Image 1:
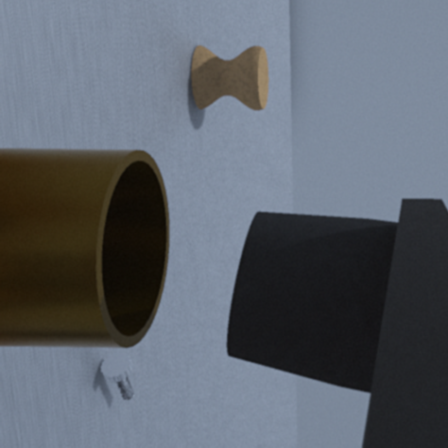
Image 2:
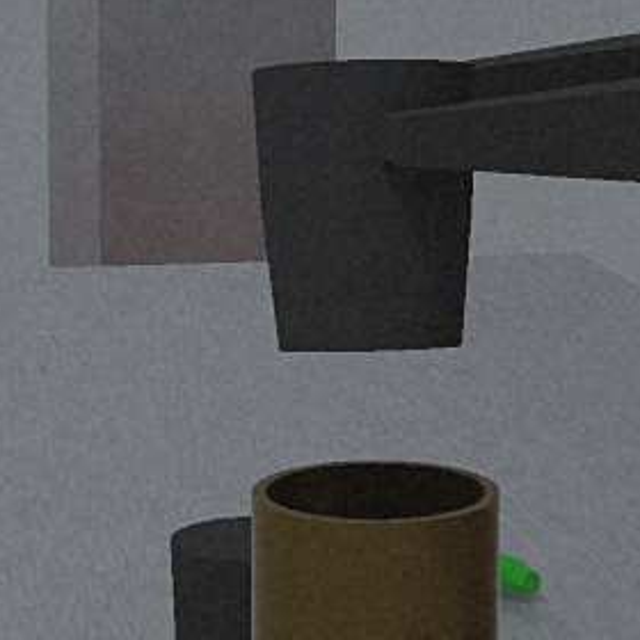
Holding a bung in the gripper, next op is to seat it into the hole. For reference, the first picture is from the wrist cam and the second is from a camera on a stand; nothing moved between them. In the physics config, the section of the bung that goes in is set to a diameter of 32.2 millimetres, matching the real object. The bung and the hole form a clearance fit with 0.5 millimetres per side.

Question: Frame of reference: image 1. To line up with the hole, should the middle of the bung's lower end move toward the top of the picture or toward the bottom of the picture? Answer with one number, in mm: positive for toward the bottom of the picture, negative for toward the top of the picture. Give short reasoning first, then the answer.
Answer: Leading end at (245, 282), hole at (138, 246)
Gap along the axis ≈ 20.2 mm
Pushed straight in, it lands at (140, 281)
Its miss has a component of 34.2 px toward the bottom of the picture
Scale that way ≈ 5.29 px/mm
Offset = 34.2 / 5.29 = 6.5 mm
Answer: -6.5
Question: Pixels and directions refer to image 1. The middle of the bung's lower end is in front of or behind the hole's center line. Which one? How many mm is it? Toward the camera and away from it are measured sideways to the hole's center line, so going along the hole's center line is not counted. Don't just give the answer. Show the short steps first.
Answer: Image 1: leading end at (245, 282), hole at (138, 246)
Image 2: leading end at (370, 348), hole at (375, 490)
Let g be the gap along the axis, d the offset away from image 1's camera, and s the offset downward in image 1
s ≈ 6.5 mm
In image 1 it looks 19.7 mm out along the axis: 0.94 g + 0.34 d - 0.01 s = 19.7
In image 2 it looks -0.8 mm across the axis (right is positive): -0.98 d + 0.21 s = -0.8
Solving: g = 20.2 mm, d = 2.2 mm
Answer: Behind, 2.2 mm
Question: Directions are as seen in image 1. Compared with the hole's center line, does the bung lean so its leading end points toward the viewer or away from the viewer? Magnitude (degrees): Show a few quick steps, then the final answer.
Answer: If it were straight, the bung would be seen about 79° from end-on
It's seen about 83° from end-on
Its tail end leans 83 - 79 = 4° away from the viewer, so its leading end points toward the viewer
Answer: Toward, 4°
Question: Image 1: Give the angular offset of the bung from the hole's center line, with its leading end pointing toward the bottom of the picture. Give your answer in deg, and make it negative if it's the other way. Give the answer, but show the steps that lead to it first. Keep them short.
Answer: Leading end at (245, 282)
20 mm back along its center line: (347, 299)
If it were straight, that would be at (348, 283)
The difference has a component of 15.9 px toward the bottom of the picture
At about 5.26 px/mm, that's 15.9 / 5.26 = 3.0 mm
Its tail end leans asin(3.0 / 20) = 9° that way, so its leading end points toward the top of the picture
Answer: -9
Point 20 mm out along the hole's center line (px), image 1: (243, 248)
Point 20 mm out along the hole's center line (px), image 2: (376, 358)
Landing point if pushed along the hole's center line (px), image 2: (370, 478)
